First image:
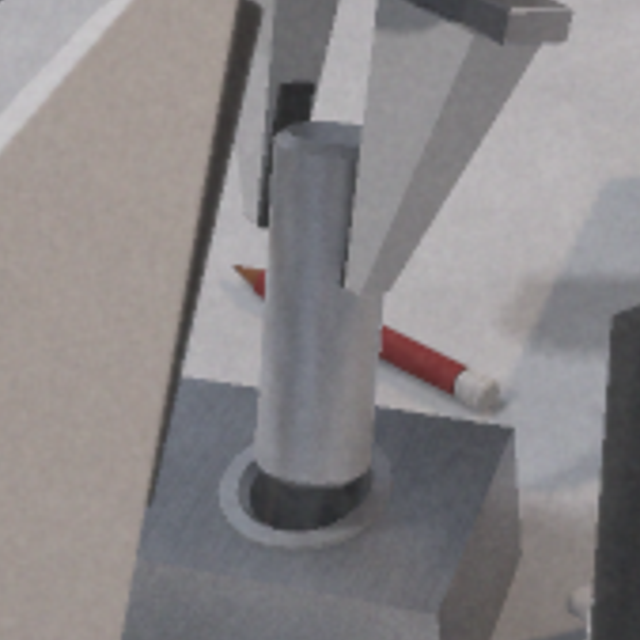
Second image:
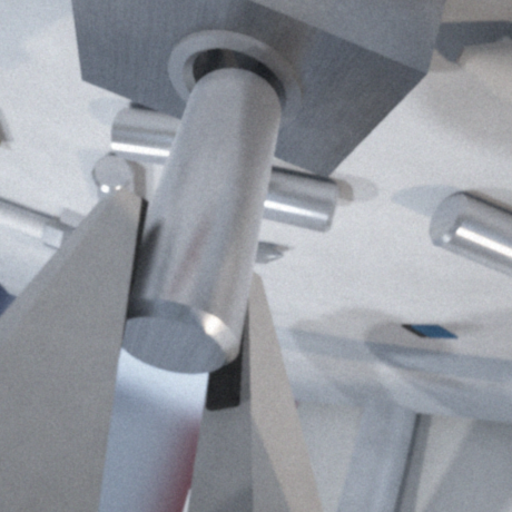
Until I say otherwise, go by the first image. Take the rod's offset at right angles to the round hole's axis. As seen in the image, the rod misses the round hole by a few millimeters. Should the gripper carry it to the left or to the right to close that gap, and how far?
To the left, 1.9 mm
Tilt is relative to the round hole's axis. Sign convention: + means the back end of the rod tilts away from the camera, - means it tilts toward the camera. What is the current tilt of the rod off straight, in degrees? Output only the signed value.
+17
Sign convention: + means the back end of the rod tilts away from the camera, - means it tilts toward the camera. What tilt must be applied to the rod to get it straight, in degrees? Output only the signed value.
-17
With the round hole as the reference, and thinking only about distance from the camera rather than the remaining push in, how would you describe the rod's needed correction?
Further from the camera
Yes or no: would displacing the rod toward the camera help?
No
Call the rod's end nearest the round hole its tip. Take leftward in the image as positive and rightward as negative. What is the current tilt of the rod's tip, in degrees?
12°
